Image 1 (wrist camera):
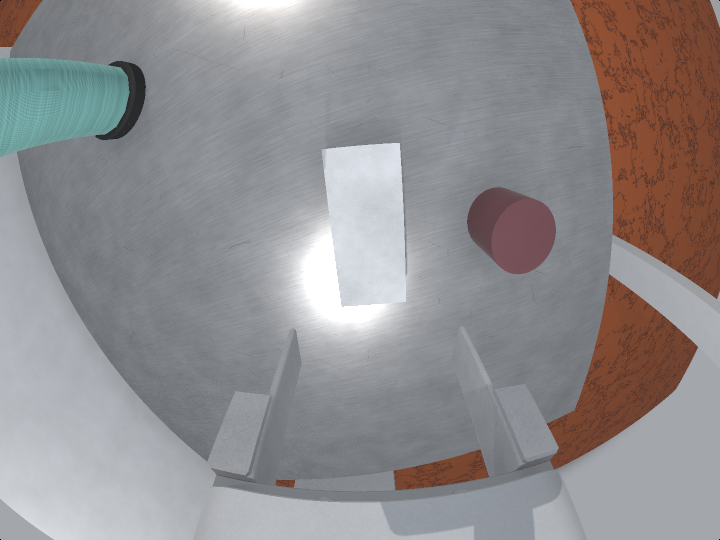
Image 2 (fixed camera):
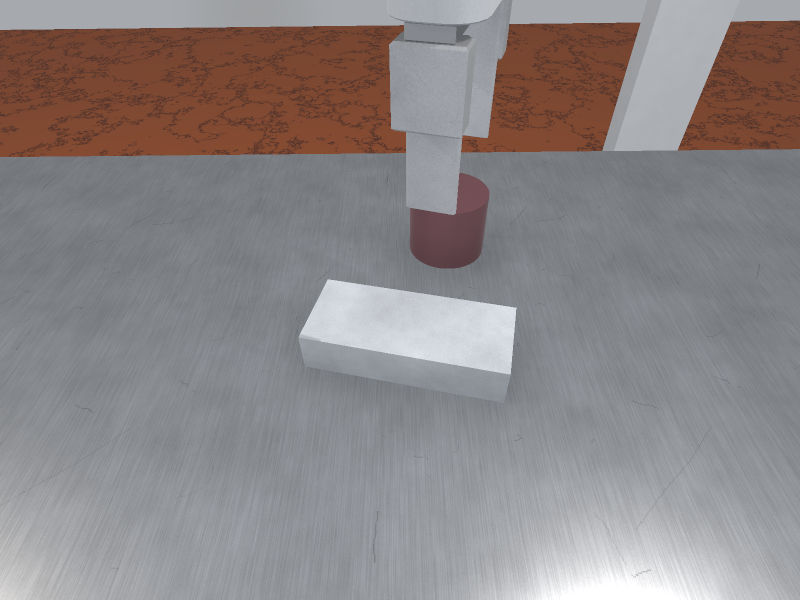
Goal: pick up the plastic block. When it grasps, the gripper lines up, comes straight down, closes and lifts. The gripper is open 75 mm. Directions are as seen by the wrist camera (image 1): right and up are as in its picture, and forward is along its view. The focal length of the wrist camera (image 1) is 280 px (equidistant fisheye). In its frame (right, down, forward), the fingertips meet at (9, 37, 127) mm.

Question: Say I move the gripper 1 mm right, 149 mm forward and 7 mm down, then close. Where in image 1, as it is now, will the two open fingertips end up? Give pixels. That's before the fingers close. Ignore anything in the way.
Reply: (331, 313) and (406, 313)

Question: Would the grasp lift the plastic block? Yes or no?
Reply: No

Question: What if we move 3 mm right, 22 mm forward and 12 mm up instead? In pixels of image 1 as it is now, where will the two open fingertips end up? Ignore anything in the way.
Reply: (312, 315) and (448, 314)

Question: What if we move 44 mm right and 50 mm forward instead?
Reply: (383, 327) and (490, 322)

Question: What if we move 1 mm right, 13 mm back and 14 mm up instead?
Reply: (293, 324) and (467, 322)

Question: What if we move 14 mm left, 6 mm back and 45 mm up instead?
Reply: (265, 253) and (432, 251)

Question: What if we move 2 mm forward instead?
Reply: (299, 346) and (453, 344)

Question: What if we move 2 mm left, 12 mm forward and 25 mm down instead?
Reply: (301, 385) and (440, 383)

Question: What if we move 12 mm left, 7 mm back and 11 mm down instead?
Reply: (271, 371) and (432, 372)

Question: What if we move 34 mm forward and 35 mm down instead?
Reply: (313, 387) and (433, 385)
